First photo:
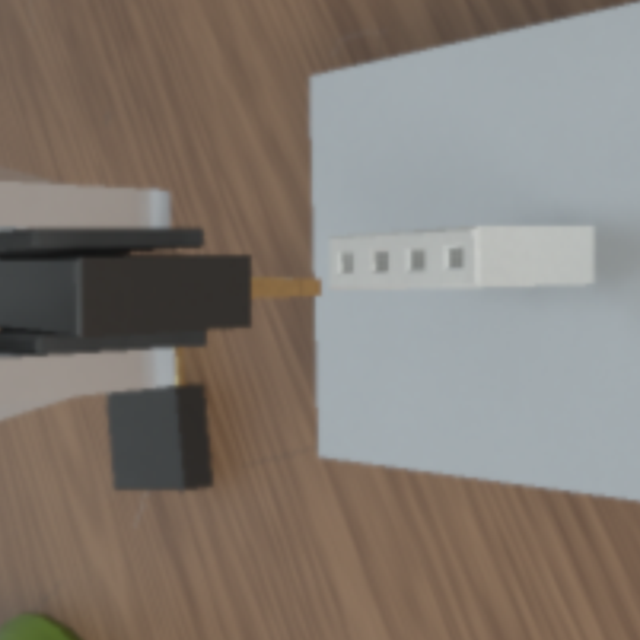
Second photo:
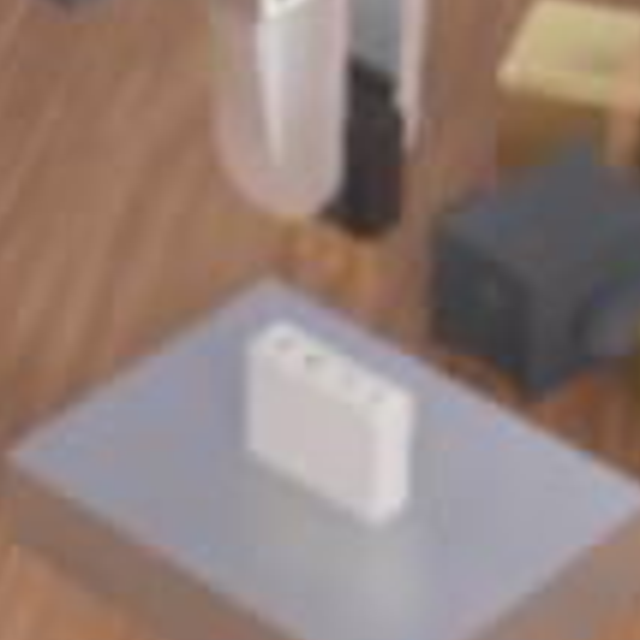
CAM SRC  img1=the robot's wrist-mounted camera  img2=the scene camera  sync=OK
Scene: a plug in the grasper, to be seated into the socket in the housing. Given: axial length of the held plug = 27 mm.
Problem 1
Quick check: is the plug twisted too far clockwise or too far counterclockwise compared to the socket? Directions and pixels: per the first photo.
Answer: clockwise
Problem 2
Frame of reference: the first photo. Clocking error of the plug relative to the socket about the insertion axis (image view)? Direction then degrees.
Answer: CW 3 deg
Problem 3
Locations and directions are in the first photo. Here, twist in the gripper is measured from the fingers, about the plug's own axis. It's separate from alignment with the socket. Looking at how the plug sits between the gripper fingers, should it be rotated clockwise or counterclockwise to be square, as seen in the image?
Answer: Counterclockwise
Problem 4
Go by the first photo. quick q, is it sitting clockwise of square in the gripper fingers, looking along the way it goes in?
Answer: yes
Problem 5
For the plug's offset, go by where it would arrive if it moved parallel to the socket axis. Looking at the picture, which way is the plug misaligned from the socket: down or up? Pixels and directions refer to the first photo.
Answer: Down
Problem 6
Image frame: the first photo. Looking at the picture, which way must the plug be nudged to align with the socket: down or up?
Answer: Up
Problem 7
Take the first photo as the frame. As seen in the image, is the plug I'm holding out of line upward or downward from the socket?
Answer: downward
